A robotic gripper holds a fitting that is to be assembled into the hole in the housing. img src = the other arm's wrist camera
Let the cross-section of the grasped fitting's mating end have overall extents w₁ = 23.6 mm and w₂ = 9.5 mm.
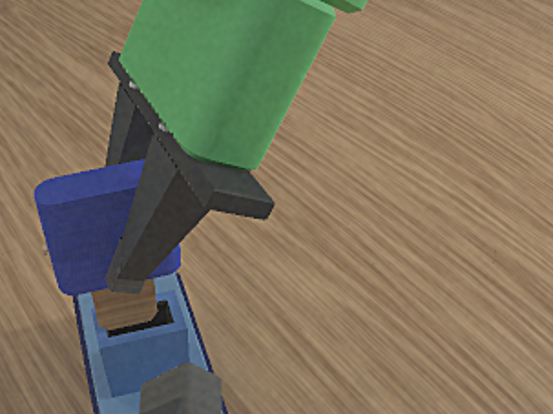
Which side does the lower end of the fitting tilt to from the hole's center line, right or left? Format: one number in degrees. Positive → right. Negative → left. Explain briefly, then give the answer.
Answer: Lower end at (127, 319)
50 mm back along its center line: (111, 225)
If it were straight, that would be at (111, 225)
The difference has a component of 0.0 px right
At about 2.93 px/mm, that's 0.0 / 2.93 = 0.0 mm
Its top leans asin(0.0 / 50) = 0° that way
Answer: 0
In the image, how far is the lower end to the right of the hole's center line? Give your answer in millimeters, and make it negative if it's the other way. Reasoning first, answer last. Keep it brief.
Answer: Lower end at (127, 319), hole at (138, 318)
Gap along the axis ≈ 0.5 mm
Pushed straight in, it lands at (127, 319)
Its miss has a component of 10.3 px left
Scale that way ≈ 2.48 px/mm
Offset = 10.3 / 2.48 = 4.2 mm
Answer: -4.2
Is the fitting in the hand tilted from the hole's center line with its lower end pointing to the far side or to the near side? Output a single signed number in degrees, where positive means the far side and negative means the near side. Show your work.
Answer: If it were straight, the fitting would be seen about 40° from end-on
It's seen about 40° from end-on
Its top leans 40 - 40 = 0°
Answer: 0
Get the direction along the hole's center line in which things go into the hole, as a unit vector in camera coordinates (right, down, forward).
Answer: [-0.01, 0.63, 0.78]
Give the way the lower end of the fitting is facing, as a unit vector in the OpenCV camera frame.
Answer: [-0.01, 0.63, 0.78]
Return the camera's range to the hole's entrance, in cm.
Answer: 24.2 cm
